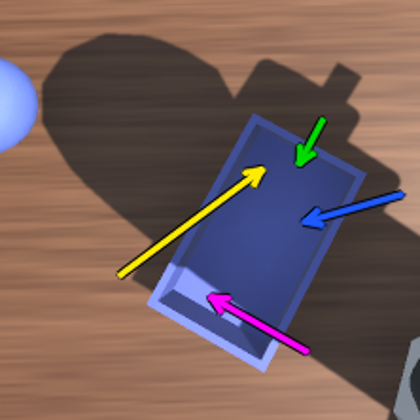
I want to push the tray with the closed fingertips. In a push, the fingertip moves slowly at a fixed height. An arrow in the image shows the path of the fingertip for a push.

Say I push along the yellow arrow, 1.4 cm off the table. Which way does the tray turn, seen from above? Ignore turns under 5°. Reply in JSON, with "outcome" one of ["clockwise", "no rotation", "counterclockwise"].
{"outcome": "clockwise"}
